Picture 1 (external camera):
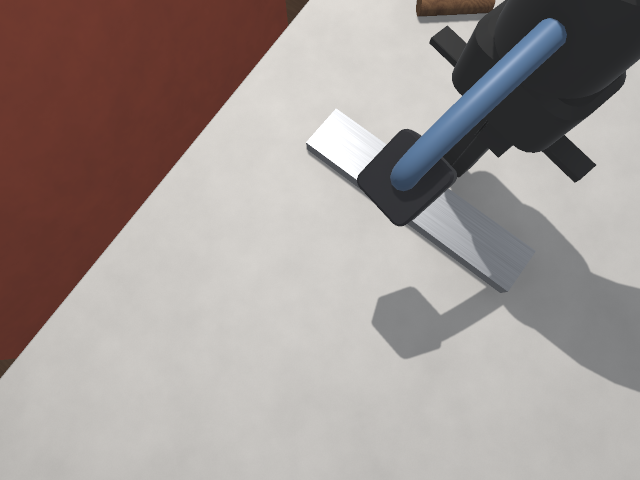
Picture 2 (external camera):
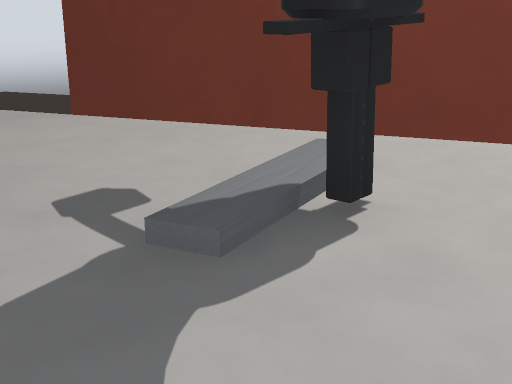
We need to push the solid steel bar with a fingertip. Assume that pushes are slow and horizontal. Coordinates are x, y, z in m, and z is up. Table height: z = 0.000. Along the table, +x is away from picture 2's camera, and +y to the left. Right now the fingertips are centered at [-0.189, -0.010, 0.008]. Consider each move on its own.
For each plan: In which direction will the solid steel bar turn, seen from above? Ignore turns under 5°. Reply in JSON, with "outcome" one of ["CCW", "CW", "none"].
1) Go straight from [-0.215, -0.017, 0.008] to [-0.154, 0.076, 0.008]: {"outcome": "CW"}
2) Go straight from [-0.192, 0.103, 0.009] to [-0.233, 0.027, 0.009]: {"outcome": "CCW"}
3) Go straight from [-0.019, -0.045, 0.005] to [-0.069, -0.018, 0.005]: {"outcome": "none"}
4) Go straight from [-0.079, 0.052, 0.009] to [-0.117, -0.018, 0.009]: {"outcome": "CW"}
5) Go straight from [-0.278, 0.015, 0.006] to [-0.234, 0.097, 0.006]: {"outcome": "CW"}
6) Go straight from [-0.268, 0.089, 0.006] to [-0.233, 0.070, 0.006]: {"outcome": "none"}
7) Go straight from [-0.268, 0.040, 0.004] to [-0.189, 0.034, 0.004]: {"outcome": "CW"}
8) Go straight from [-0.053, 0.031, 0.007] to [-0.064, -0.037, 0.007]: {"outcome": "CW"}
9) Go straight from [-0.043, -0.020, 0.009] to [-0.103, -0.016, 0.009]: {"outcome": "CW"}
